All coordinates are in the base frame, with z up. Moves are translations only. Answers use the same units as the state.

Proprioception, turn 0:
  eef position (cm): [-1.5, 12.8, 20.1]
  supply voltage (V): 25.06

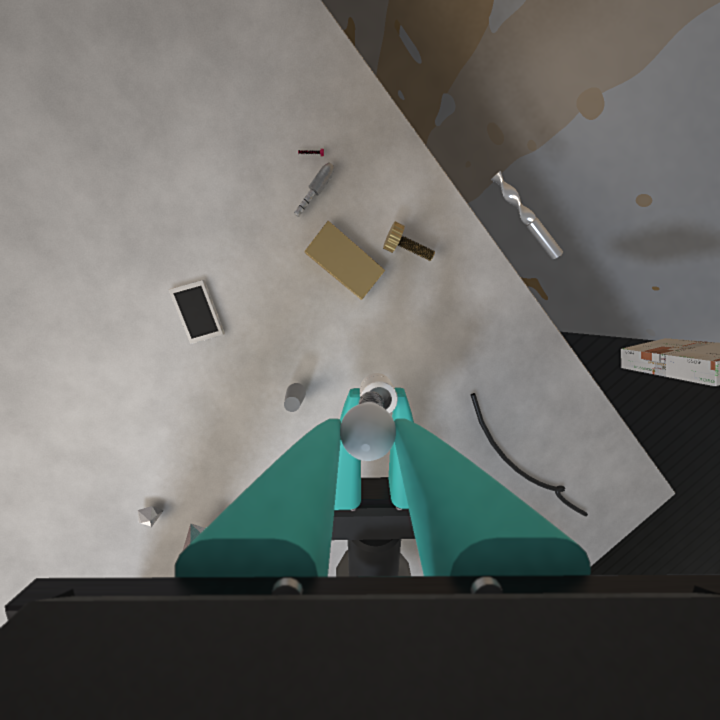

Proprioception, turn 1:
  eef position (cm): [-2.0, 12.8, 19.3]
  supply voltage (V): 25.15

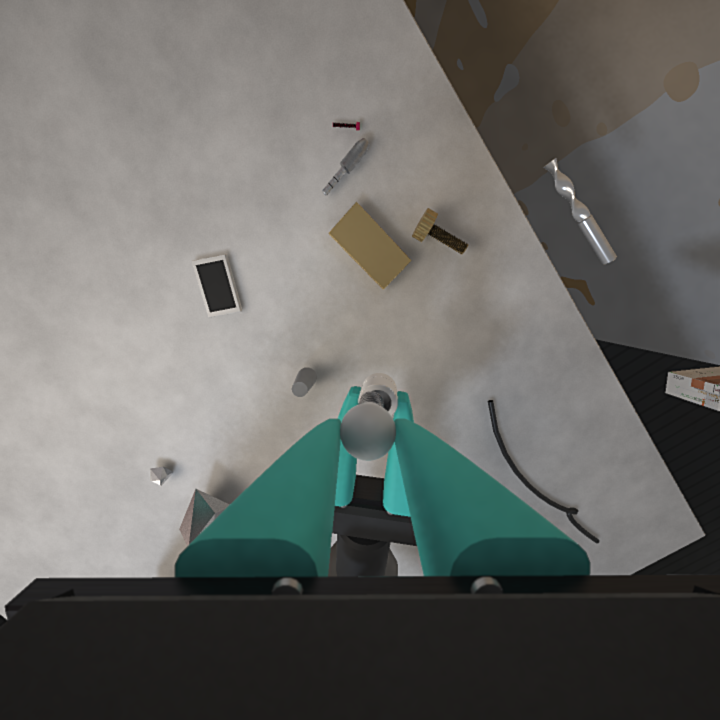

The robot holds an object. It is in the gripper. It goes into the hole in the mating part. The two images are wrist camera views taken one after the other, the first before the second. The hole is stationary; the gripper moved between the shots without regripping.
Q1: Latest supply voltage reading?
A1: 25.15 V
